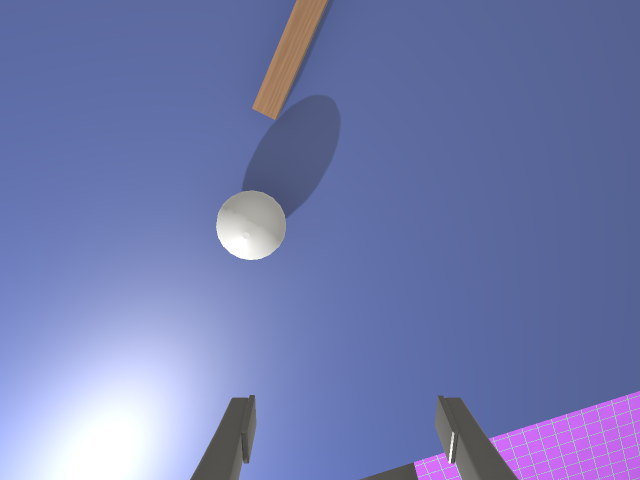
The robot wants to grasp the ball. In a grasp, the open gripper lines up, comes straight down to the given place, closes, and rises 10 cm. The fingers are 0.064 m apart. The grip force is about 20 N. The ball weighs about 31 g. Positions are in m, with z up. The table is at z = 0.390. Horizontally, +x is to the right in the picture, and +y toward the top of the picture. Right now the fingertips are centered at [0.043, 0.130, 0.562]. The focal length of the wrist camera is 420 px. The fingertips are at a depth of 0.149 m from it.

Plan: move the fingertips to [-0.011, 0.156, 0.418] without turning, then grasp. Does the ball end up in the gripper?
Yes.
